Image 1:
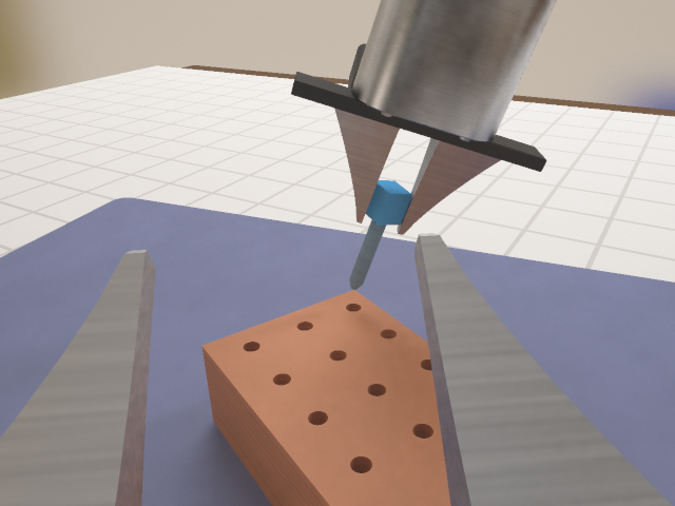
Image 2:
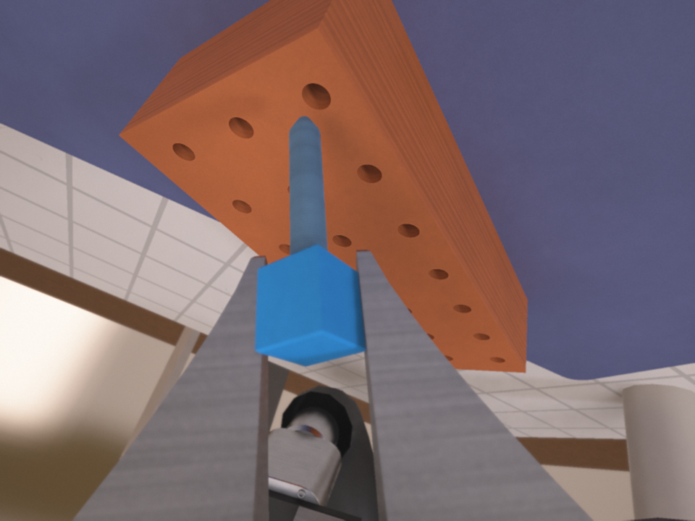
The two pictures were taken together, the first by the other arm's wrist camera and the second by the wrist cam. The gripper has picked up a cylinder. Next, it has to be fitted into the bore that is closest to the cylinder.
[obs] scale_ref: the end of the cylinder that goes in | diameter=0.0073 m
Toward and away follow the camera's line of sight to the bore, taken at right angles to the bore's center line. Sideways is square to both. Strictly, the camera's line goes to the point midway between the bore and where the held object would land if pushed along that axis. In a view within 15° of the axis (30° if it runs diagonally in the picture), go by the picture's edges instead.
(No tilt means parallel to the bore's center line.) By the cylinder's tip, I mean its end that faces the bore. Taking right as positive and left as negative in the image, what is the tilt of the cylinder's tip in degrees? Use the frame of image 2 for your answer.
-18°
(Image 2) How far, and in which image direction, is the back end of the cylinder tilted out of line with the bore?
18° to the right
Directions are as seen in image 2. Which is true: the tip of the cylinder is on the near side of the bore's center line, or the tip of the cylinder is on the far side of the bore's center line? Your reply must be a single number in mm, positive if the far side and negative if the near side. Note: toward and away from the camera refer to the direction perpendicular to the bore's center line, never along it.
-1.0
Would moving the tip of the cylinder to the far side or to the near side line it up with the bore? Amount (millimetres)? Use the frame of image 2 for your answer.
1.0 mm to the far side
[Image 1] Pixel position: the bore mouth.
(353, 307)
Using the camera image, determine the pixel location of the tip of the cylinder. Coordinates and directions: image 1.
(353, 288)
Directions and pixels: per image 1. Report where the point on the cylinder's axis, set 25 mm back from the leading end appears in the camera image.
(370, 245)
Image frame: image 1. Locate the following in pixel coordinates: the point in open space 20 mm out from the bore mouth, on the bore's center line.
(353, 272)
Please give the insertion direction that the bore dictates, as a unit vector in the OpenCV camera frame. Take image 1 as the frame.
[0.02, 0.89, 0.45]
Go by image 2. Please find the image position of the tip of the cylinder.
(304, 121)
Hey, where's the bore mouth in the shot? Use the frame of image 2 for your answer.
(316, 96)
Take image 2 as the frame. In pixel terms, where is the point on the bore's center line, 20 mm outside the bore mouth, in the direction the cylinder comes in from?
(291, 151)
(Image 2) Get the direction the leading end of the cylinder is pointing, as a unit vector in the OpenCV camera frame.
[-0.08, -0.87, 0.49]
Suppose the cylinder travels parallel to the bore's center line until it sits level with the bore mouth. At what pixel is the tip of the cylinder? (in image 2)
(316, 93)
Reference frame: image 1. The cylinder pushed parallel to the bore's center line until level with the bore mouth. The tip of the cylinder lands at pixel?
(353, 306)
